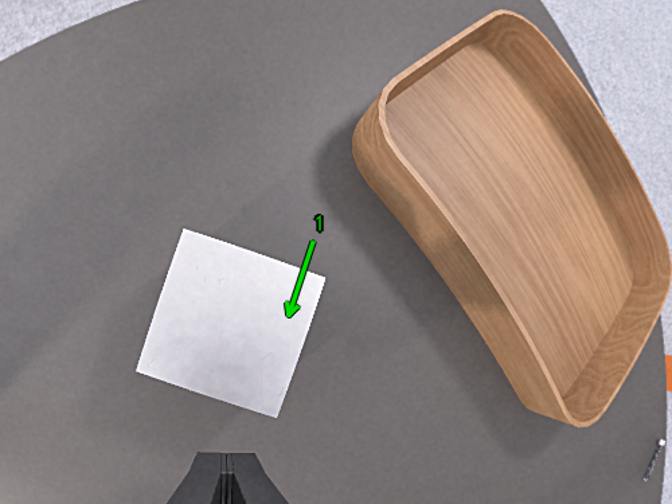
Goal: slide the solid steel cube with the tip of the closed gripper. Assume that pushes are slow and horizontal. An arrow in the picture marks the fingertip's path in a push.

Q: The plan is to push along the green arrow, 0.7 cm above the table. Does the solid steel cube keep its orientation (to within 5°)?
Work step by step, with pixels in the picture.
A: The push goes from (312, 242) to (288, 315).
In the picture, it goes mostly down.
The center of mass is at (229, 321).
The push's line passes right of the center of mass.
Pushing down, right of the center of mass, turns it clockwise.
Answer: No
